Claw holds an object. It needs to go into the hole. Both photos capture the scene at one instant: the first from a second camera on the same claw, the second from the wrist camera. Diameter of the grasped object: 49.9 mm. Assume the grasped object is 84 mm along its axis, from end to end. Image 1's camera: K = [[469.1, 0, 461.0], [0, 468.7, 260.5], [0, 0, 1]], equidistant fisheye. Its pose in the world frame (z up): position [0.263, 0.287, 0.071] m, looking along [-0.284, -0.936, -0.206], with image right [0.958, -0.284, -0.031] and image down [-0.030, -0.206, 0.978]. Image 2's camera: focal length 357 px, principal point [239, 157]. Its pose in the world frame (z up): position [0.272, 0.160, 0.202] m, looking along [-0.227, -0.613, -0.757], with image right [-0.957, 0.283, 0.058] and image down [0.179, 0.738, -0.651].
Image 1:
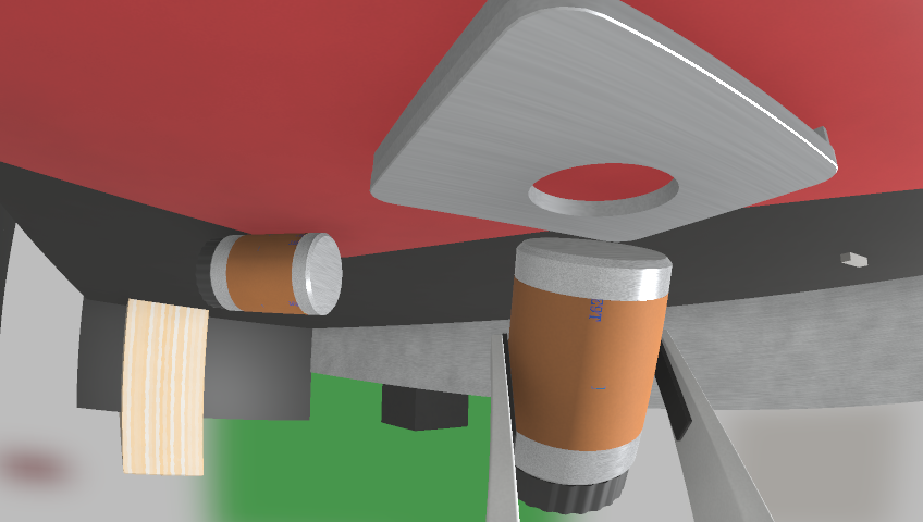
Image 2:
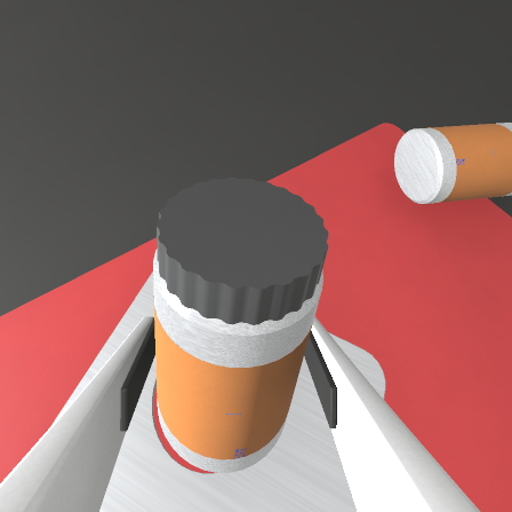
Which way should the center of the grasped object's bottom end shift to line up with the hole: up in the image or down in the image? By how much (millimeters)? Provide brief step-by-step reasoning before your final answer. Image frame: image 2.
Leading end at [223, 395], hole at [211, 395]
Gap along the axis ≈ 19.2 mm
Pushed straight in, it lands at [221, 402]
Its miss has a component of 6.8 px down in the image
Scale that way ≈ 2.78 px/mm
Offset = 6.8 / 2.78 = 2.4 mm
=> up, 2.4 mm
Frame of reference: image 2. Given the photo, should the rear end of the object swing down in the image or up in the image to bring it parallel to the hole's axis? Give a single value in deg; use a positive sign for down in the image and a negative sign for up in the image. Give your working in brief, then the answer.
Leading end at [223, 395]
50 mm back along its center line: [233, 306]
If it were straight, that would be at [227, 369]
The difference has a component of 65.7 px up in the image
At about 3.58 px/mm, that's 65.7 / 3.58 = 18.4 mm
Its rear end leans asin(18.4 / 50) = 22° that way, so its leading end points down in the image
=> 22
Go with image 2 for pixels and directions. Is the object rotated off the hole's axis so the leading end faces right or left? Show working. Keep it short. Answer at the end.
Leading end at [223, 395]
50 mm back along its center line: [233, 306]
If it were straight, that would be at [227, 369]
The difference has a component of 5.7 px right
At about 3.29 px/mm, that's 5.7 / 3.29 = 1.7 mm
Its rear end leans asin(1.7 / 50) = 2° that way, so its leading end points left
=> left
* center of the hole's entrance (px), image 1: [603, 194]
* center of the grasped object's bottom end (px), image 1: [595, 247]
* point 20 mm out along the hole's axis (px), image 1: [606, 252]
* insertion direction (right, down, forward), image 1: [0.03, -0.98, 0.21]
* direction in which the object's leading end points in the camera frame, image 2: [-0.09, 0.88, 0.46]
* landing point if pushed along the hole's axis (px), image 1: [592, 190]
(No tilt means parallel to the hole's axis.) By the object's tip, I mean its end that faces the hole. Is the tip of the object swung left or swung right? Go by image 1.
It's swung right.
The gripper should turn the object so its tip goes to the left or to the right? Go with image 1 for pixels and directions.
So the tip goes to the left.
